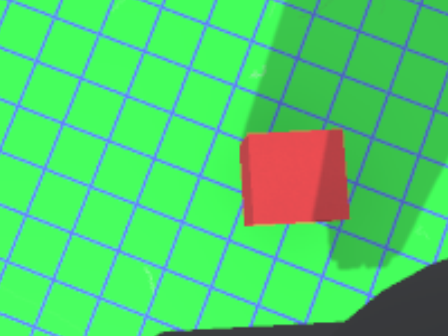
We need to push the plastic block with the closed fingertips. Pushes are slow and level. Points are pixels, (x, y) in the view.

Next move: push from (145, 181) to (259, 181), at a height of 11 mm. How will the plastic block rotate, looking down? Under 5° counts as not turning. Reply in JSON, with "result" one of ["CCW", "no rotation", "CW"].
{"result": "no rotation"}
